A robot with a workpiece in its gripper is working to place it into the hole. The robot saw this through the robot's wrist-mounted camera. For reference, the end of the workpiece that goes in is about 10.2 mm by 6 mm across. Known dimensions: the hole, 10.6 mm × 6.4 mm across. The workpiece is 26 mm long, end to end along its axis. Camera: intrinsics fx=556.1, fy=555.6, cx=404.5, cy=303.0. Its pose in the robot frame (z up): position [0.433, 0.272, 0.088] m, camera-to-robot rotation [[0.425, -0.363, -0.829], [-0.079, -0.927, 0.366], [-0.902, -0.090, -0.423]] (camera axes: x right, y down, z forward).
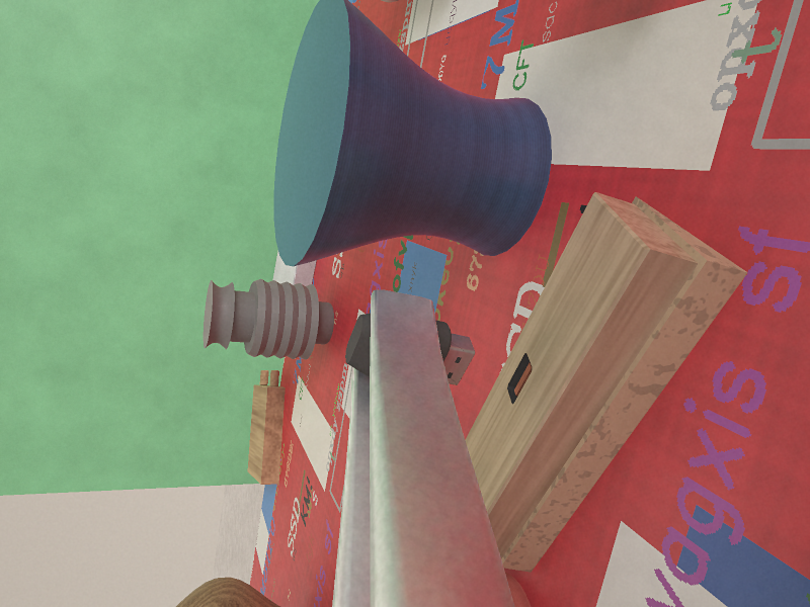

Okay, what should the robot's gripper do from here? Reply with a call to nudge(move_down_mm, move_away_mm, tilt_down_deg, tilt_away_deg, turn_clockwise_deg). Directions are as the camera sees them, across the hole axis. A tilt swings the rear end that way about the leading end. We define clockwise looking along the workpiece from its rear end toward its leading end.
nudge(0.9, -4.3, -2, 7, -1)
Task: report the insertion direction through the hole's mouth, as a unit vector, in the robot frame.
[0.15, -0.22, -0.96]
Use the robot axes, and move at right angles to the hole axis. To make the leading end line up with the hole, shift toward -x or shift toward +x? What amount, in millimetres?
4 mm +x
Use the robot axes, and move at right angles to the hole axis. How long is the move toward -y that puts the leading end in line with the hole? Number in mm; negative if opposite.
2
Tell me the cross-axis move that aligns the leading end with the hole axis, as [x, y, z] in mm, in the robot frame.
[3.5, -2.3, 1.1]
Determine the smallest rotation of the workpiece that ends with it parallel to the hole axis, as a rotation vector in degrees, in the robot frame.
[-4, -6, 1]
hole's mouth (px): x=519, y=378
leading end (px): x=463, y=361
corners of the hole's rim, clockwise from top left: x=525, y=351, x=532, y=369, x=512, y=405, x=506, y=386
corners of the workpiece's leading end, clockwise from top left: x=469, y=335, x=476, y=352, x=457, y=387, x=451, y=369
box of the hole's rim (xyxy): [506, 351, 532, 405]
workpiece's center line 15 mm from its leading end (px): x=401, y=348
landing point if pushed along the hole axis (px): x=512, y=372
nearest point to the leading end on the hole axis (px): x=468, y=366
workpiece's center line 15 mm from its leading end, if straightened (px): x=399, y=346
